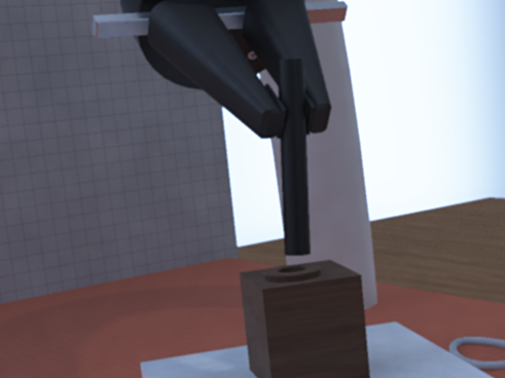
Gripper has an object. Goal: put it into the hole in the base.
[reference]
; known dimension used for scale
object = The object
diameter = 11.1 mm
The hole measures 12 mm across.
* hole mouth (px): (292,269)
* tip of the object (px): (297,254)
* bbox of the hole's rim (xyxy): [277, 266, 306, 272]
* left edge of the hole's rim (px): (277,271)
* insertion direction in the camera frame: [0.09, 0.98, 0.19]
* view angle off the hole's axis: 80°
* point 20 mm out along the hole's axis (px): (287,222)
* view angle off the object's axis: 82°
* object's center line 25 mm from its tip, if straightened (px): (291,195)
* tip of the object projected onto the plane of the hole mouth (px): (298,264)
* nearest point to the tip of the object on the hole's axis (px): (291,258)
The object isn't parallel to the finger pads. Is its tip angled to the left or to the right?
left
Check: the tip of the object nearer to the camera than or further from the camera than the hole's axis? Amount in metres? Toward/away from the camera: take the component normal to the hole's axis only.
Can't tell exactly from this view: somewhere between 0.0020 m further and 0.0120 m further. I'd look again from closer, or from another side.
